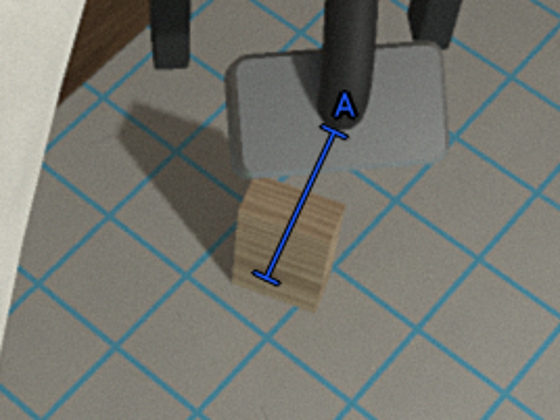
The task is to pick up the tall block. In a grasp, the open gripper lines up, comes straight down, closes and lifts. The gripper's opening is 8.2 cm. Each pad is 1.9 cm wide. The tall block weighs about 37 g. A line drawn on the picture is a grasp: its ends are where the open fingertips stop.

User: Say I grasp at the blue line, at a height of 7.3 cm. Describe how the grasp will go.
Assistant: The fingers miss it, and close on air.
